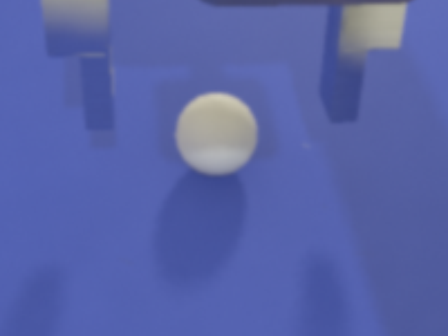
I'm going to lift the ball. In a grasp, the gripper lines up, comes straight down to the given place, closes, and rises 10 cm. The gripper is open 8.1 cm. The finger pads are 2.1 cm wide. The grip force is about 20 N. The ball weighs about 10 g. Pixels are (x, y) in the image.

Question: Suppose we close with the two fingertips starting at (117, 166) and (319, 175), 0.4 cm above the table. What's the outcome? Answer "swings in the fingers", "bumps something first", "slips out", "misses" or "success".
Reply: success
